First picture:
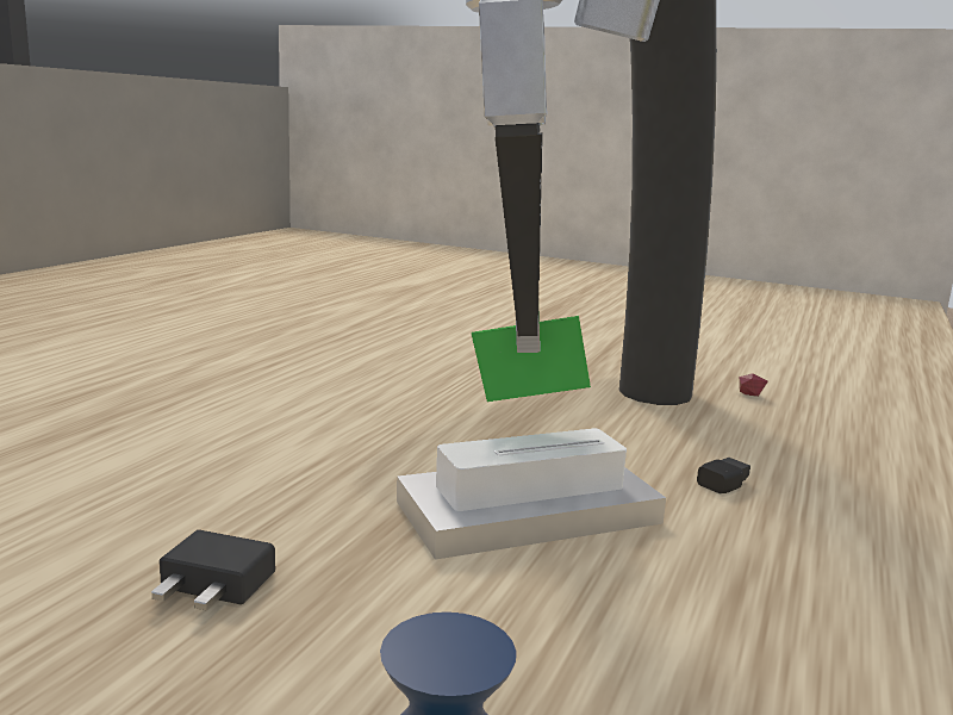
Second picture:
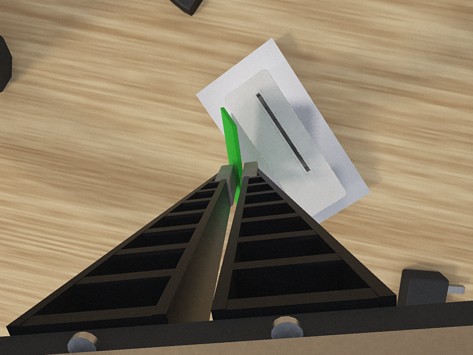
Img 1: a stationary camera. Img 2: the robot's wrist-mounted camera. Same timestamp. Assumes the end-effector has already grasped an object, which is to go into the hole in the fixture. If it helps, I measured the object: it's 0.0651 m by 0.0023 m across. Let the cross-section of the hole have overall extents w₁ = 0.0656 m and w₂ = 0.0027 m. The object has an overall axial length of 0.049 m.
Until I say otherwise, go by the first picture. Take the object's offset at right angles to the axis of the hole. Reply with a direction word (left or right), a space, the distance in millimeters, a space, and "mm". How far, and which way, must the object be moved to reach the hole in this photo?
right 9.6 mm

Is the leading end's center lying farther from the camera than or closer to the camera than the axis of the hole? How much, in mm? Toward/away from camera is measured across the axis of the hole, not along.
Farther, 37.8 mm

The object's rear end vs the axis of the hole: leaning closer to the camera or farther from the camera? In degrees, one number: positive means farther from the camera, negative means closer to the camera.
-13

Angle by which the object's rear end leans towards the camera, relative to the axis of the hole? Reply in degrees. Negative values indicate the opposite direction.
13

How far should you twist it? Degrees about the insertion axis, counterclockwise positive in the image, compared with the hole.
+27

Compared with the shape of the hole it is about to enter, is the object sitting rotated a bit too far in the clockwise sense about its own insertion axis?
Yes

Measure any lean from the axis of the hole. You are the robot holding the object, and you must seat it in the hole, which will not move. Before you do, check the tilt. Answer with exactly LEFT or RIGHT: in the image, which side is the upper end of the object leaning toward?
LEFT
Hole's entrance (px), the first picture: (550, 446)
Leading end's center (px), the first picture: (538, 394)
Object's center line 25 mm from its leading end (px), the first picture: (531, 359)
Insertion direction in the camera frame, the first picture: [-0.05, 0.96, 0.28]
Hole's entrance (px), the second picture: (283, 133)
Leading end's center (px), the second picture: (229, 156)
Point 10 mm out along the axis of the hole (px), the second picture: (284, 134)
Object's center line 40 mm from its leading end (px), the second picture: (239, 179)
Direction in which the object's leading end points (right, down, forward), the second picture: [-0.17, -0.38, 0.91]
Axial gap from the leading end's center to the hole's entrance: 18.7 mm
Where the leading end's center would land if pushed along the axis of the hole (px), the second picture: (232, 152)
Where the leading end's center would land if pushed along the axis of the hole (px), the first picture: (536, 422)

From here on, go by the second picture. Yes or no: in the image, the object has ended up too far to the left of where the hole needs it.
Yes
